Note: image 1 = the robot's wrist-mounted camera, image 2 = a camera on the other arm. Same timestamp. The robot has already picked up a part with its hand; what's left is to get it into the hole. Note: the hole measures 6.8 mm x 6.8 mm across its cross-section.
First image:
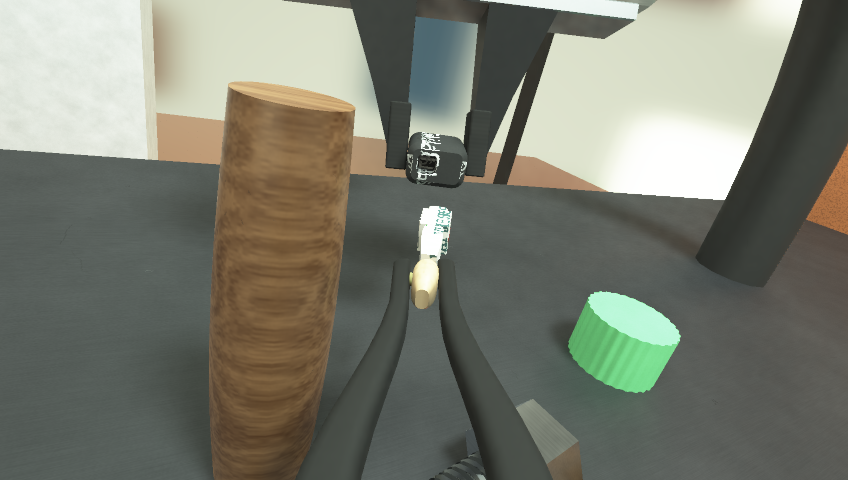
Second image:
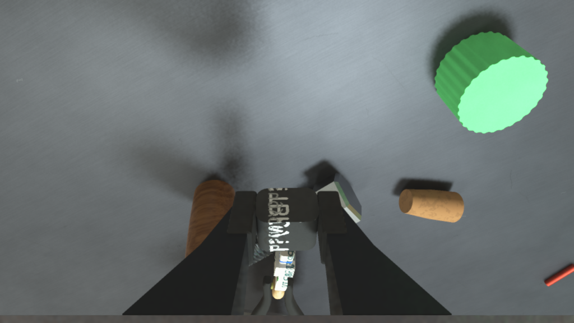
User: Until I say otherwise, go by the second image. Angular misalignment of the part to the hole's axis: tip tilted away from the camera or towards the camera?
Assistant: towards
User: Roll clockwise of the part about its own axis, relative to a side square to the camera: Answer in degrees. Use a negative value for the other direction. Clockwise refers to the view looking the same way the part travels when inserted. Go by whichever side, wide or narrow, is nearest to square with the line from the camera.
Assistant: 11
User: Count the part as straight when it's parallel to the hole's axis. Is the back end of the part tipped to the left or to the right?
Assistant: left
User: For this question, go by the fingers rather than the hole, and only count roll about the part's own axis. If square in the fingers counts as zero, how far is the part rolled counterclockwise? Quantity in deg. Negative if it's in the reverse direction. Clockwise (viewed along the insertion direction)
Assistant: -5
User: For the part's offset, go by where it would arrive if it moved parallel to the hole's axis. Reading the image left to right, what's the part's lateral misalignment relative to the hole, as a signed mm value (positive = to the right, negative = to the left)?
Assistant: +4.4 mm
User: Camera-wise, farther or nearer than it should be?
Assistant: Farther
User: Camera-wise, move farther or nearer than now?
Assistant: Nearer
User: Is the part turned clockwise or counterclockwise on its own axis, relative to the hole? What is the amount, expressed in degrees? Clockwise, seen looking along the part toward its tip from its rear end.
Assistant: counterclockwise, 3°
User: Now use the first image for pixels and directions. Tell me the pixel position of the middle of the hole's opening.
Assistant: (426, 165)
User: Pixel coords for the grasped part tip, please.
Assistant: (437, 214)
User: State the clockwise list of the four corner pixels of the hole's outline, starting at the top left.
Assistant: (419, 155), (437, 157), (434, 175), (416, 172)
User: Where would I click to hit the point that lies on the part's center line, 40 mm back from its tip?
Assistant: (424, 285)
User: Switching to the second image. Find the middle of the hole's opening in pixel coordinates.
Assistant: (277, 237)
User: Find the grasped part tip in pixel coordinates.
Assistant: (287, 250)
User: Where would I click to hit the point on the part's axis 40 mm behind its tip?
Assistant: (278, 287)
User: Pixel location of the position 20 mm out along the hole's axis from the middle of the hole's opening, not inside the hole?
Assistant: (277, 264)
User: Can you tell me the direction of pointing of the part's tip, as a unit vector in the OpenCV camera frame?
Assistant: [0.12, -0.67, -0.73]
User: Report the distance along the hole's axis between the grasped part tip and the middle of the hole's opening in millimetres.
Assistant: 23.7 mm
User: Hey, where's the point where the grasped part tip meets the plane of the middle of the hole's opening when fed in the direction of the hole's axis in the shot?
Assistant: (288, 218)
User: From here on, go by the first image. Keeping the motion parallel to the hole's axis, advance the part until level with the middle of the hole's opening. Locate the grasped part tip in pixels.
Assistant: (435, 190)
